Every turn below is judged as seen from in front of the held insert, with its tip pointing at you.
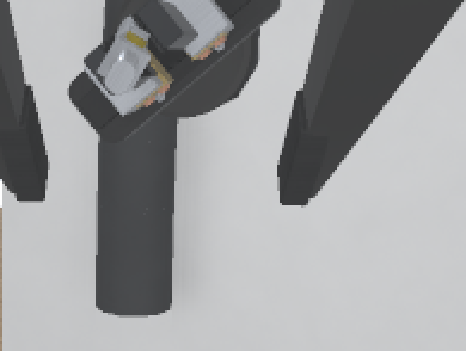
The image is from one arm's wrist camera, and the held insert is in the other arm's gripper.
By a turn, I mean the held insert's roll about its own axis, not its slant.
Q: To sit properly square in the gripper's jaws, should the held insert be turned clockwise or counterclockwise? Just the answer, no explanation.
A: Clockwise
